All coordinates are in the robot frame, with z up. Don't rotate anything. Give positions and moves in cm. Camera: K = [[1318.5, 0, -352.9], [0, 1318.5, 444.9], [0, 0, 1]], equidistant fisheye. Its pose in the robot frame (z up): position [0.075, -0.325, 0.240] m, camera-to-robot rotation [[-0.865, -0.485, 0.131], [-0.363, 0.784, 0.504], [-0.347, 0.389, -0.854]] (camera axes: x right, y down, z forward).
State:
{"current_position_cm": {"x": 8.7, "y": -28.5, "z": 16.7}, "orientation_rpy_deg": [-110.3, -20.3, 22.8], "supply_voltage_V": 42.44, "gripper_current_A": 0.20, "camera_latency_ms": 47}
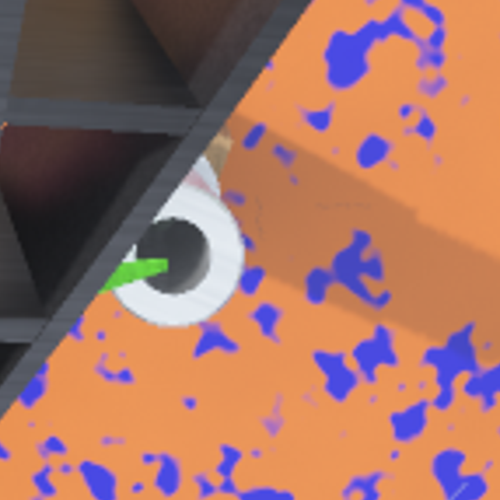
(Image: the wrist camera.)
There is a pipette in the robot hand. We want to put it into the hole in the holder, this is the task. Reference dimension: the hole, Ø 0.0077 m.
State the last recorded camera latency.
47 ms
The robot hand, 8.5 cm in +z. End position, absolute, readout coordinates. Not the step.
{"x": 8.7, "y": -28.5, "z": 25.2}
